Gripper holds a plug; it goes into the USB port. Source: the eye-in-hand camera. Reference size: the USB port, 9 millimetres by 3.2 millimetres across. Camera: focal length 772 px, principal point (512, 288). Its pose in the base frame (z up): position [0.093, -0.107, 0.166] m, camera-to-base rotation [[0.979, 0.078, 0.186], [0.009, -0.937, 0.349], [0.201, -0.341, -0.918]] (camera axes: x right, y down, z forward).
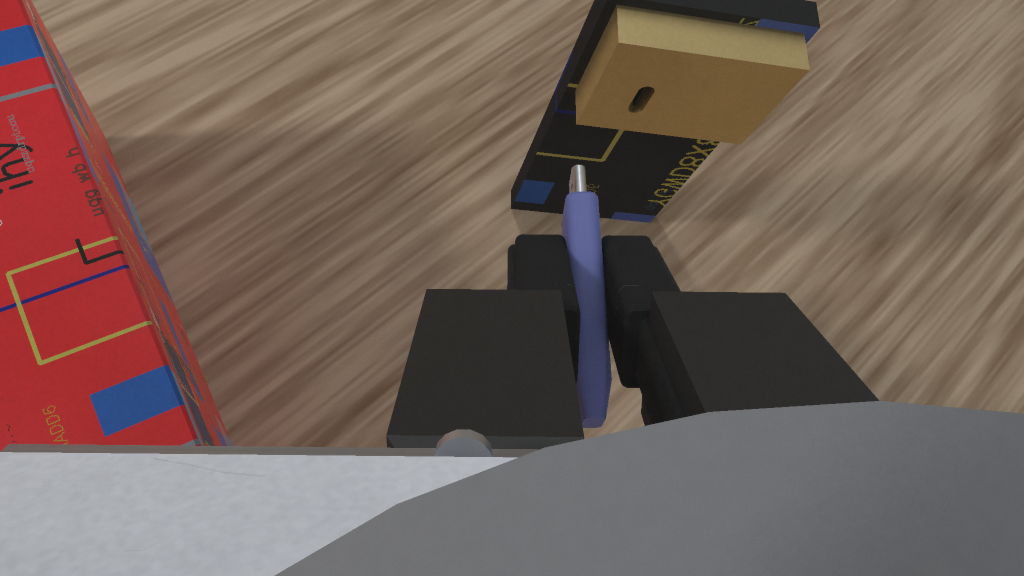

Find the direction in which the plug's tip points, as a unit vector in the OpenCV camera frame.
[-0.03, -0.93, 0.37]
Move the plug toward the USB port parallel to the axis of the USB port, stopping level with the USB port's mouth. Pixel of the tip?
(575, 98)
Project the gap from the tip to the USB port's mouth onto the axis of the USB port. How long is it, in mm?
16.9 mm
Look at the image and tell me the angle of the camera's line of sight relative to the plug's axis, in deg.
60
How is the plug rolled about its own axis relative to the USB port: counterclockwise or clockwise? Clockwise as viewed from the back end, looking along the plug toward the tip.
Counterclockwise
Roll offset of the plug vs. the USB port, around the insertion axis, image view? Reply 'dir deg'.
ccw 11
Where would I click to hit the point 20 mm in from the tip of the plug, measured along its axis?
(583, 273)
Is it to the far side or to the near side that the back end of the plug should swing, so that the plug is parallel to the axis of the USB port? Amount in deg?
1 degree to the far side
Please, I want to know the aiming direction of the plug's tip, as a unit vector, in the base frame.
[-0.03, 1.00, -0.03]
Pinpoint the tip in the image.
(576, 175)
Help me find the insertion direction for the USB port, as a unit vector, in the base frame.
[0.00, 1.00, 0.00]
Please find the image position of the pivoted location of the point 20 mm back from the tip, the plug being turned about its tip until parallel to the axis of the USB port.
(579, 274)
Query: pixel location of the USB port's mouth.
(640, 100)
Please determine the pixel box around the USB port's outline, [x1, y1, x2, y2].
[627, 86, 654, 112]
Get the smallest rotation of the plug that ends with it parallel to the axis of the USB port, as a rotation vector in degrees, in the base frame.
[2, 0, -2]
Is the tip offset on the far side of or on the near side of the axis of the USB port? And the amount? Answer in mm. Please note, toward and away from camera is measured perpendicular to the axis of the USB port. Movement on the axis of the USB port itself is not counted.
2.2 mm to the near side
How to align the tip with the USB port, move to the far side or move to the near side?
Far side
